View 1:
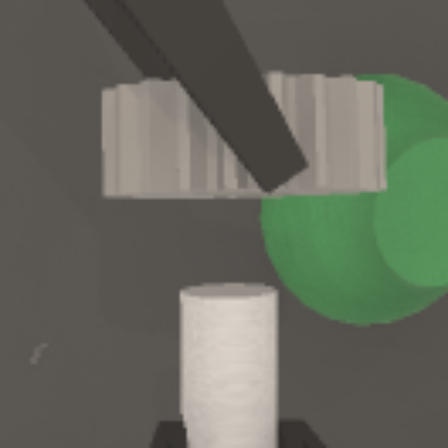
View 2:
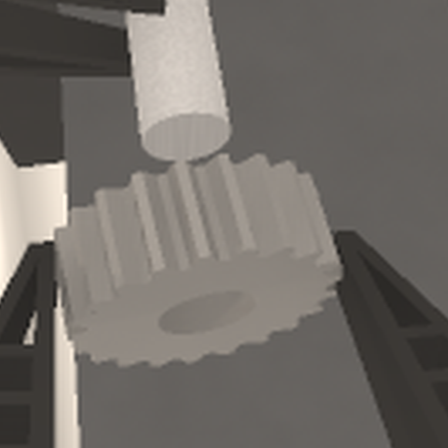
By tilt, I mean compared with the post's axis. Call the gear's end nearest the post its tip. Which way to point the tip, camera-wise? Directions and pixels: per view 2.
Away from the camera.
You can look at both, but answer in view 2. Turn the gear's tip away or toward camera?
away
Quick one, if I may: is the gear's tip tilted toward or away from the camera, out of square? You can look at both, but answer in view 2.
Toward
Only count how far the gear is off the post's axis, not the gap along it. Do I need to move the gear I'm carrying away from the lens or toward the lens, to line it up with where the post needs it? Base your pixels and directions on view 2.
I need to move it toward the lens.
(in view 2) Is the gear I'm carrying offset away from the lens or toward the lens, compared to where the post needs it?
It's offset away from the lens.
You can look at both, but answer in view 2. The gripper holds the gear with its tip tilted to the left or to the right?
The tip is tilted to the left.
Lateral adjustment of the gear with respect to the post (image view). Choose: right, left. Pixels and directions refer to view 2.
Right
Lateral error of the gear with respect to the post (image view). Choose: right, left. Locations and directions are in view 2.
Left
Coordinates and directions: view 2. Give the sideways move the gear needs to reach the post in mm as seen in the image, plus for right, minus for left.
+1.9 mm
